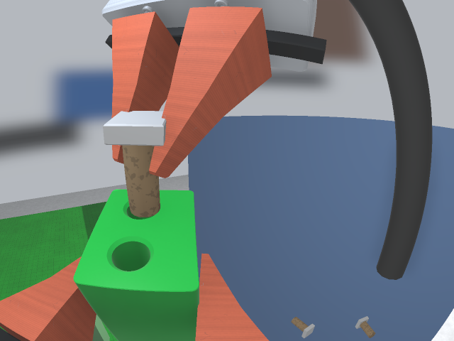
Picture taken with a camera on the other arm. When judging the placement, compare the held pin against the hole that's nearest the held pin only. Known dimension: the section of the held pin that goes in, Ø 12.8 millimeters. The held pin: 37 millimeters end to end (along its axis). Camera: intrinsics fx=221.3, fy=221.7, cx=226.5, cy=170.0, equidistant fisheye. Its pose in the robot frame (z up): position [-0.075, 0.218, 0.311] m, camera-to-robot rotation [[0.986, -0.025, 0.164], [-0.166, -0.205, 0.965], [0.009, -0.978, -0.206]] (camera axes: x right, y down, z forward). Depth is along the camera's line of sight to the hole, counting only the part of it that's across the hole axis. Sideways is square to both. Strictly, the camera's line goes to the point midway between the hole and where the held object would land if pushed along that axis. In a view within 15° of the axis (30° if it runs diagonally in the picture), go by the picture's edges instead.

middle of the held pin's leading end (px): (145, 207)
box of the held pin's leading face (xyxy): [130, 198, 160, 217]
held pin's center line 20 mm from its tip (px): (141, 163)
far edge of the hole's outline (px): (140, 198)
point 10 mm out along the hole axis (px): (139, 186)
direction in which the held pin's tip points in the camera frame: [-0.11, 0.89, 0.45]
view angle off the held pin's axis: 53.2°
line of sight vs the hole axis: 54.5°
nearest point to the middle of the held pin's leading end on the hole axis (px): (141, 205)
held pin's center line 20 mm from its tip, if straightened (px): (140, 163)
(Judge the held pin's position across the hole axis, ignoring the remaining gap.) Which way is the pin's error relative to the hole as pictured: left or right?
Right
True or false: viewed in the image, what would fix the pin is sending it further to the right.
False
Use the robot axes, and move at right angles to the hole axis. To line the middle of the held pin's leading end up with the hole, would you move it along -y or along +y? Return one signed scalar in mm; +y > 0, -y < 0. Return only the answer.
1
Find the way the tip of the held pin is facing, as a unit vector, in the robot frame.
[-0.06, 0.27, -0.96]
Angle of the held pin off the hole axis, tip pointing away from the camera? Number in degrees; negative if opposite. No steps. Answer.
1.1
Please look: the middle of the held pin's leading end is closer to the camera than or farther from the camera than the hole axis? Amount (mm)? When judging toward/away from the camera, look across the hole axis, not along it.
2 mm closer
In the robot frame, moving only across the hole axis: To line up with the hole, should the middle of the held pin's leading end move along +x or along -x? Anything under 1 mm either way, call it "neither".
-x
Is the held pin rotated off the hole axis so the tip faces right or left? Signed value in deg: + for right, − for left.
-1.1
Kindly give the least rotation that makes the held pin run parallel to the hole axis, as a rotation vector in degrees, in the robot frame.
[-1, -1, 0]
